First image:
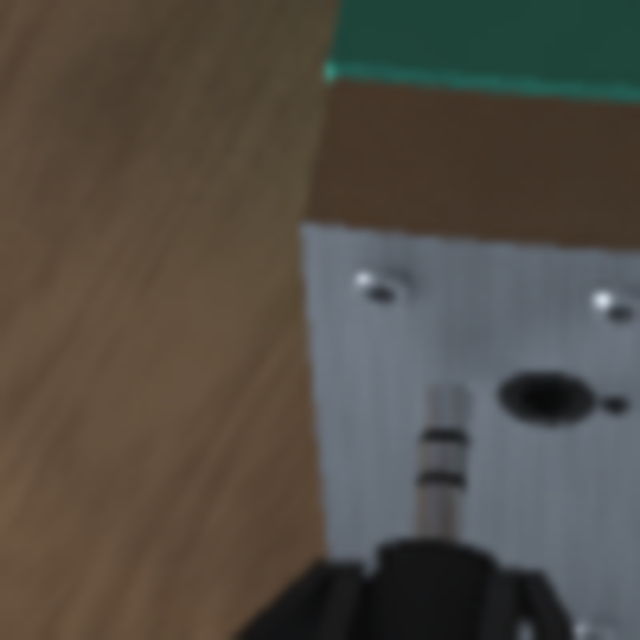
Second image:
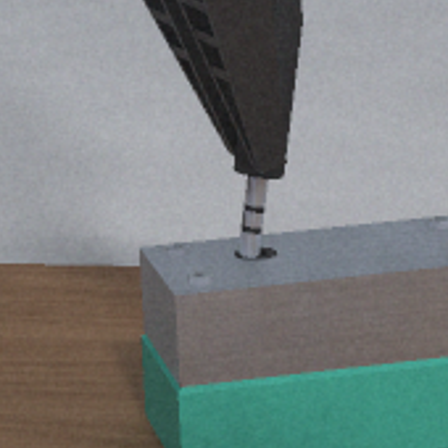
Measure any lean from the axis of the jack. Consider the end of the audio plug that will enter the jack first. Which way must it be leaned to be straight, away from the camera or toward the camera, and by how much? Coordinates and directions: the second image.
Away from the camera, 3°
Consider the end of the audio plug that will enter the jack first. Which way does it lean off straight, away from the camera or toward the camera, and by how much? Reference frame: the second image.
Toward the camera, 3°
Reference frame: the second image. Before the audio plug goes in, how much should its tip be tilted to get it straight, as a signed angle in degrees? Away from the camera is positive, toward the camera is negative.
+3°
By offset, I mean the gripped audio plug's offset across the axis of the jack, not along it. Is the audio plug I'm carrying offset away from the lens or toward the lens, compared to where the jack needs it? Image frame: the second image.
It's offset toward the lens.
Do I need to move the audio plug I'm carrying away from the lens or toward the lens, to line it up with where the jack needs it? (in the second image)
I need to move it away from the lens.
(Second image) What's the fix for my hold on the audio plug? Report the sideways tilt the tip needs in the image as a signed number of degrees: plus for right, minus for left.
10°
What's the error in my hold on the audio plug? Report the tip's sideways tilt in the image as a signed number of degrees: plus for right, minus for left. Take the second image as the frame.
-10°
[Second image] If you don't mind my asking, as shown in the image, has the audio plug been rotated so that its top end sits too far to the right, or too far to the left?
Its top end sits 10° too far to the right.
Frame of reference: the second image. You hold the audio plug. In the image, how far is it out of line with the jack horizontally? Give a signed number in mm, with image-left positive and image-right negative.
+1 mm
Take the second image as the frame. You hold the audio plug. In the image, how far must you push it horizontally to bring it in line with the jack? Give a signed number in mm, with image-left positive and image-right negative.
-1 mm
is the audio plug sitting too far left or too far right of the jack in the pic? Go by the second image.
too far left
